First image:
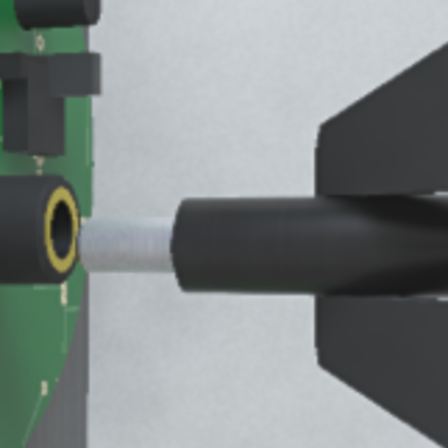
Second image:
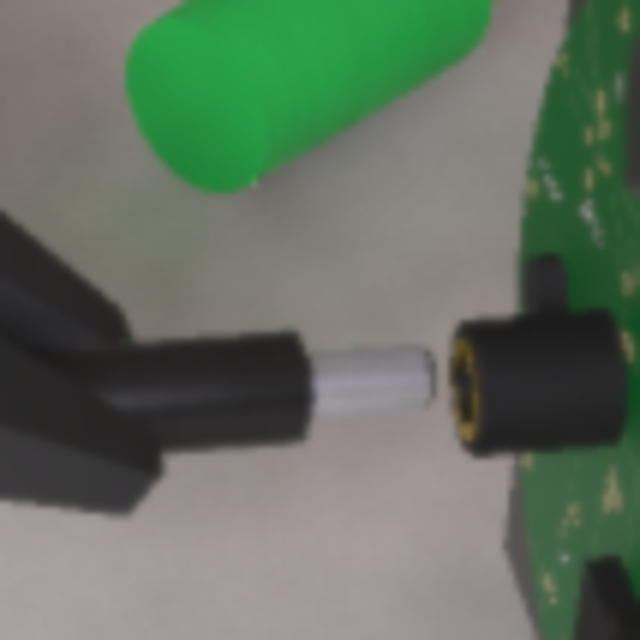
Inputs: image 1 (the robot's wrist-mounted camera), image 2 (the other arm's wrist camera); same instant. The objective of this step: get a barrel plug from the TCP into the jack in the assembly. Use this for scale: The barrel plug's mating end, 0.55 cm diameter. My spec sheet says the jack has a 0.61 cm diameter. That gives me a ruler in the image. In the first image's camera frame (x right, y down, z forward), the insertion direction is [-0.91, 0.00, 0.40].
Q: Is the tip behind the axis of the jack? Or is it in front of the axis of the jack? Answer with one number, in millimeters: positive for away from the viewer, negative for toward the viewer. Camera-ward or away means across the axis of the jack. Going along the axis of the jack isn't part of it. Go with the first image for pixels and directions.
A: 0
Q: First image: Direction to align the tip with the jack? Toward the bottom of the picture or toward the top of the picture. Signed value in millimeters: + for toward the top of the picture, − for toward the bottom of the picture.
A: 2
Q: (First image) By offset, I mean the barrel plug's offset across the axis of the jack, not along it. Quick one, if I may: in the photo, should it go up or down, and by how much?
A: Up, 2 mm
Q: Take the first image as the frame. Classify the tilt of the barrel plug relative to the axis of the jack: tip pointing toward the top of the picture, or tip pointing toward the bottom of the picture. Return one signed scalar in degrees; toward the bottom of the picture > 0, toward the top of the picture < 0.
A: 0
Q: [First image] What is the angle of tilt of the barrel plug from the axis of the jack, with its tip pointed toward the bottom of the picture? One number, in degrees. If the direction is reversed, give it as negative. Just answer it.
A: 0
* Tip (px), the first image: [82, 245]
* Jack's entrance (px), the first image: [61, 229]
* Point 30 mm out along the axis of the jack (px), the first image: [361, 229]
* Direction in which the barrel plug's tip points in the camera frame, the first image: [-0.91, 0.00, 0.41]
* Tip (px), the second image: [431, 376]
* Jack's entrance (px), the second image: [464, 389]
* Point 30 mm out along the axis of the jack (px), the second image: [99, 420]
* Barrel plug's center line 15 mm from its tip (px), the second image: [250, 390]
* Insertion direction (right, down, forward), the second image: [0.99, -0.09, 0.08]
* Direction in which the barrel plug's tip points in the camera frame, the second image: [0.99, -0.08, 0.09]
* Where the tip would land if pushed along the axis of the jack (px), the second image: [460, 374]
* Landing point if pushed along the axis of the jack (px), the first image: [60, 245]
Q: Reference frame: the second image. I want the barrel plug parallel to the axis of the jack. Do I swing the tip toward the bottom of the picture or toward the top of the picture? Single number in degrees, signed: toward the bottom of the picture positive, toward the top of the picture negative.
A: 0
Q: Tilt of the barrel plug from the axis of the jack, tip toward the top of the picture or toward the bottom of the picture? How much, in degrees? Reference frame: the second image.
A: 0°
